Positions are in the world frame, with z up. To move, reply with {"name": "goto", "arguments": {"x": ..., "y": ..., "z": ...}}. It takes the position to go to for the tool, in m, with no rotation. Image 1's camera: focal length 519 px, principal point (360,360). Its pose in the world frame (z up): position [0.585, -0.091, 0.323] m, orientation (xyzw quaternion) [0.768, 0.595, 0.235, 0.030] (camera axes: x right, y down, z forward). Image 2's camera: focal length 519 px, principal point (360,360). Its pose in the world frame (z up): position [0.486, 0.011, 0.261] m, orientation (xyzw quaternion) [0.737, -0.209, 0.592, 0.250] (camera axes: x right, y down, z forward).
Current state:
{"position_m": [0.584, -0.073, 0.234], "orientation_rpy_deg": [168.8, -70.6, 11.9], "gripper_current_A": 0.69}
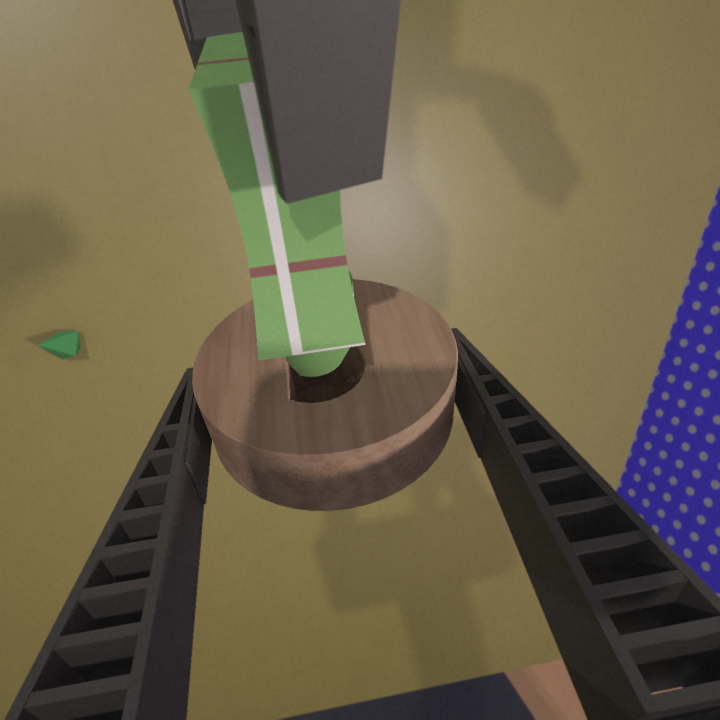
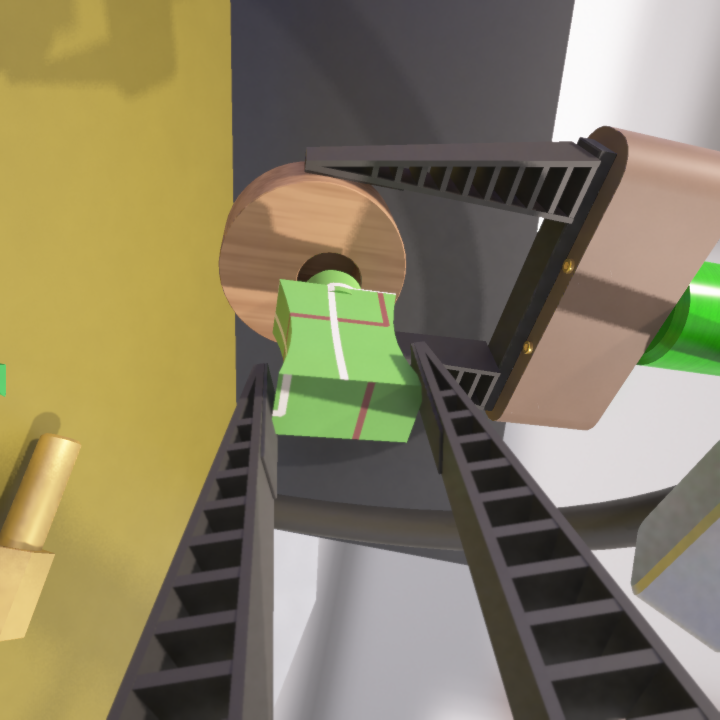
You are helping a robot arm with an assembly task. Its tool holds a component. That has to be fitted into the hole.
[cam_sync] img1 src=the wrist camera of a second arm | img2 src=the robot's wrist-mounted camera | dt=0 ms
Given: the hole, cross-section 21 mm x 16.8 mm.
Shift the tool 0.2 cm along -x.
{"name": "goto", "arguments": {"x": 0.582, "y": -0.073, "z": 0.234}}
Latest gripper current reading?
0.69 A
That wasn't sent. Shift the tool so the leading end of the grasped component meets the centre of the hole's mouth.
{"name": "goto", "arguments": {"x": 0.587, "y": -0.073, "z": 0.233}}
